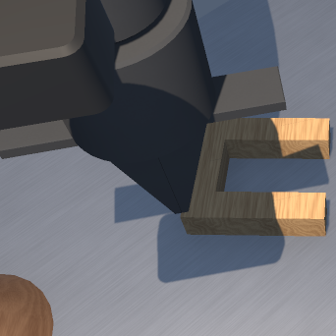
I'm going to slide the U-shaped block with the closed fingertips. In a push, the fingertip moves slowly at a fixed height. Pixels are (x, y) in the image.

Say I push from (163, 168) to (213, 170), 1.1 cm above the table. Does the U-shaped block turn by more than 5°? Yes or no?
No
